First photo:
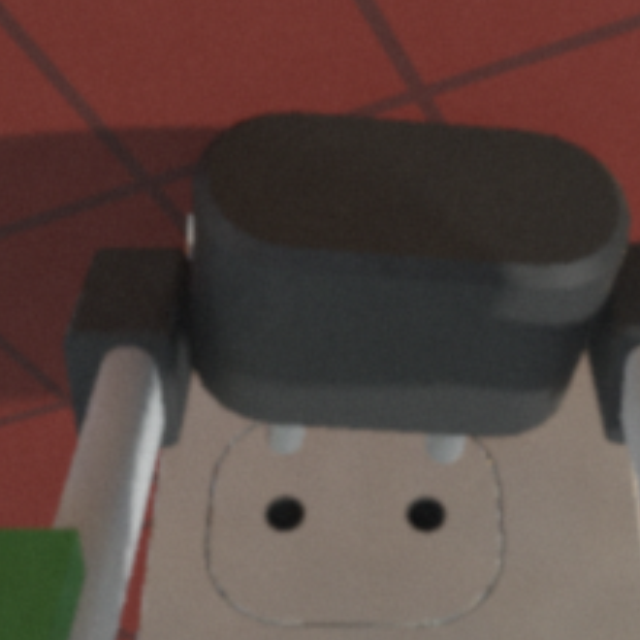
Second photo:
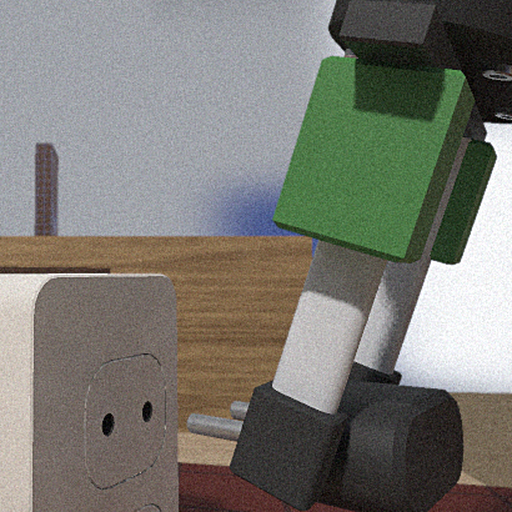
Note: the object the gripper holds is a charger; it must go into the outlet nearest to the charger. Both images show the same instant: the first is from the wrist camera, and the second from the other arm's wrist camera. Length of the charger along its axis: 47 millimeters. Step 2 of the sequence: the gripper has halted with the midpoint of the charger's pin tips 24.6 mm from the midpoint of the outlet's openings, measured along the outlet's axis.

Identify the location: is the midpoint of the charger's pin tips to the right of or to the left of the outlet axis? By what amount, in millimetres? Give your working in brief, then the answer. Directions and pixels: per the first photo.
Tip at (363, 444), outlet at (355, 514)
Gap along the axis ≈ 24.6 mm
Pushed straight in, it lands at (363, 543)
Its miss has a component of 8.4 px to the right
Scale that way ≈ 7.49 px/mm
Offset = 8.4 / 7.49 = 1.1 mm
=> 1.1 mm right

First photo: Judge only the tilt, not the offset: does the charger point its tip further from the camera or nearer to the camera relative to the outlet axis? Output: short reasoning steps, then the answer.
If it were straight, the charger would be seen about 32° from end-on
It's seen about 31° from end-on
Its back end leans 32 - 31 = 1° nearer to the camera, so its tip points further from the camera
=> further

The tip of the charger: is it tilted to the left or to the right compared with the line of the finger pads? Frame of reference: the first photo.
left

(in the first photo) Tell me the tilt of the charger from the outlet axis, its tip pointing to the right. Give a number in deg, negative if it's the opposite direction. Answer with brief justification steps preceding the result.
Tip at (363, 444)
30 mm back along its center line: (394, 295)
If it were straight, that would be at (363, 288)
The difference has a component of 30.1 px to the right
At about 9.77 px/mm, that's 30.1 / 9.77 = 3.1 mm
Its back end leans asin(3.1 / 30) = 6° that way, so its tip points to the left
=> -6

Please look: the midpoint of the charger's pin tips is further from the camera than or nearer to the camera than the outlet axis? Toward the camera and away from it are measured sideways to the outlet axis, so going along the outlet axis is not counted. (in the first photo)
nearer
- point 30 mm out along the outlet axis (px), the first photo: (354, 388)
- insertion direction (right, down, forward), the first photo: [-0.01, 0.67, 0.75]
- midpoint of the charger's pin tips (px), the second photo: (213, 416)
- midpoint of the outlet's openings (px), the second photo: (128, 417)
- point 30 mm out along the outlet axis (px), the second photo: (237, 437)
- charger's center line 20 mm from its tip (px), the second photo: (294, 429)
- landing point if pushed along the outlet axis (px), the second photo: (126, 401)

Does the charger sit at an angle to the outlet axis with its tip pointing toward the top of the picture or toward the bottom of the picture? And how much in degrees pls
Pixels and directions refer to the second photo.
0 degrees
